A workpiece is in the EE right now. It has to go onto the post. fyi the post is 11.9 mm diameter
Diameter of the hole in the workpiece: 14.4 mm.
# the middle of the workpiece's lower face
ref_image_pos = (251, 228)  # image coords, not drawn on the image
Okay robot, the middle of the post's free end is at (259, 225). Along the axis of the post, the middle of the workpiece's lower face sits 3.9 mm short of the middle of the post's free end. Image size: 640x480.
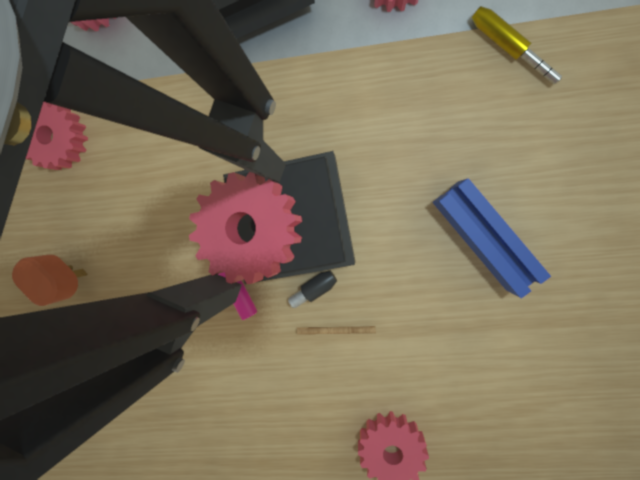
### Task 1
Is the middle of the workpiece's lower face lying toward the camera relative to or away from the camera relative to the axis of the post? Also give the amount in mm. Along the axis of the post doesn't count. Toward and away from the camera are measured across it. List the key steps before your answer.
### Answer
Leading end at (251, 228), post at (259, 225)
Gap along the axis ≈ 3.9 mm
Pushed straight on, it lands at (253, 228)
Its miss has a component of 6.4 px away from the camera
Scale that way ≈ 2.0 px/mm
Offset = 6.4 / 2.0 = 3.2 mm
Answer: Away, 3.2 mm
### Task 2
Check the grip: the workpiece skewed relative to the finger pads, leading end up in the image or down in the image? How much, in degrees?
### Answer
0 degrees
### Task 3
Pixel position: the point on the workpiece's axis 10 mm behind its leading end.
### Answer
(243, 228)
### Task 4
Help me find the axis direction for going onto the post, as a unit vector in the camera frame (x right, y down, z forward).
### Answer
[0.11, -0.06, 0.99]
